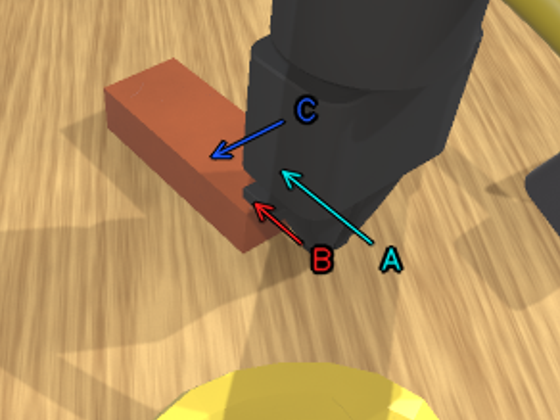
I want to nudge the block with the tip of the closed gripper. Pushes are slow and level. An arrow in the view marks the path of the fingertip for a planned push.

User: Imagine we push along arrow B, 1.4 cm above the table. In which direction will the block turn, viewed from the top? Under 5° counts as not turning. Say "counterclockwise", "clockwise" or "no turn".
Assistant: no turn
